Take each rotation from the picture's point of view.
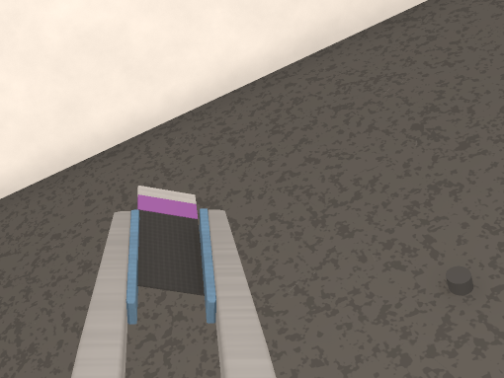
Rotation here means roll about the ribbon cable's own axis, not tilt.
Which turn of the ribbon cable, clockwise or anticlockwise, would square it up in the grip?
anticlockwise
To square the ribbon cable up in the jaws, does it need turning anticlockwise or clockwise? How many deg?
anticlockwise, 15°
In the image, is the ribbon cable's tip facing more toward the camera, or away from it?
away
